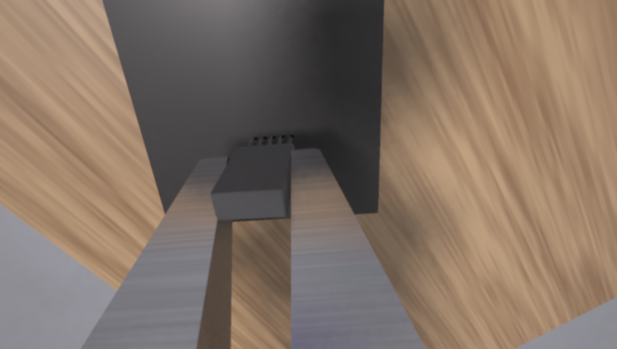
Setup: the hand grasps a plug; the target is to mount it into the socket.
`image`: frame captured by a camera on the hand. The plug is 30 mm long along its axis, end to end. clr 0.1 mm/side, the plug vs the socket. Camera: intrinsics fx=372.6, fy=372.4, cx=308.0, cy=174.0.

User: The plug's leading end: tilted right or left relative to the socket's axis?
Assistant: Right
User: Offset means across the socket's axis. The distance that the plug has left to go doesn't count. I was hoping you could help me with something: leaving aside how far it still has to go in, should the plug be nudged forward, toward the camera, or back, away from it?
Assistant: back
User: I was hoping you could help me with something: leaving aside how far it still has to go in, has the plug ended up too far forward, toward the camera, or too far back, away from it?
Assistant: forward
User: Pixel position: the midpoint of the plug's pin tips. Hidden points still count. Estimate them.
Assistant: (271, 144)
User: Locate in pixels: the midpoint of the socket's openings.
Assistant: (274, 142)
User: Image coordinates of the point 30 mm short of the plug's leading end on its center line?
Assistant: (248, 205)
